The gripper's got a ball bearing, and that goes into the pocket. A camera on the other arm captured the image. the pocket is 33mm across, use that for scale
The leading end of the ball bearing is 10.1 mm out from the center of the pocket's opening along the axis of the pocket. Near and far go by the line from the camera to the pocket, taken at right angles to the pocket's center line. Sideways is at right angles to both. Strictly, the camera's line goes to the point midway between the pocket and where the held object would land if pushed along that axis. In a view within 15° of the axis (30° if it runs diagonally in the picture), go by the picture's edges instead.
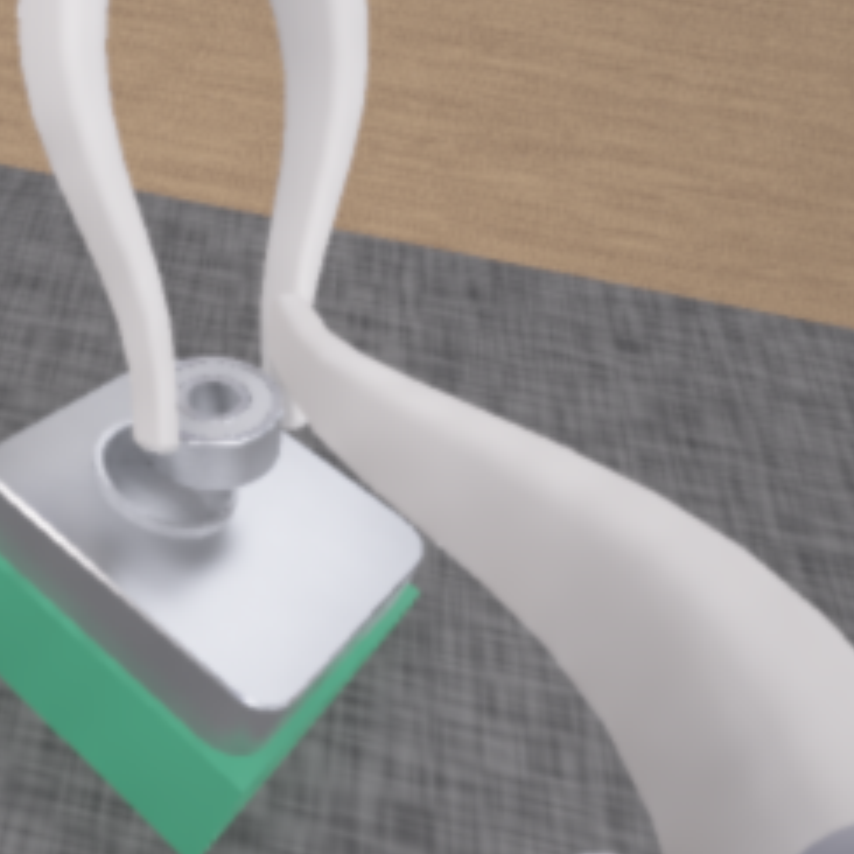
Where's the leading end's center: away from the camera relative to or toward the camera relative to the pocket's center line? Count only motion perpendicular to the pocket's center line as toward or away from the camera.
away

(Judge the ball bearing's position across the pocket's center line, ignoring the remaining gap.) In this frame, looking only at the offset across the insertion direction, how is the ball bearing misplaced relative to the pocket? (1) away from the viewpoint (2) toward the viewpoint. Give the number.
1

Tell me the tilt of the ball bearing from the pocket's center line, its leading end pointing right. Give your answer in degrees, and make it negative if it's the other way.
18

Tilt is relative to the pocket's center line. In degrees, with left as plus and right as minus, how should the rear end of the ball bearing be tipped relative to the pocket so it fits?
-18°
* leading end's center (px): (212, 443)
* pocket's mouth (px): (168, 470)
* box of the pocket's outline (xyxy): [103, 424, 232, 522]
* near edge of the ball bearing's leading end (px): (194, 488)
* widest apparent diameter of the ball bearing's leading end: 135 px
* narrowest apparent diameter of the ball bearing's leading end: 89 px
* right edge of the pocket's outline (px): (230, 500)
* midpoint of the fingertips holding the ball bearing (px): (224, 437)
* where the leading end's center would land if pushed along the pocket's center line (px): (198, 472)
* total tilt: 19°
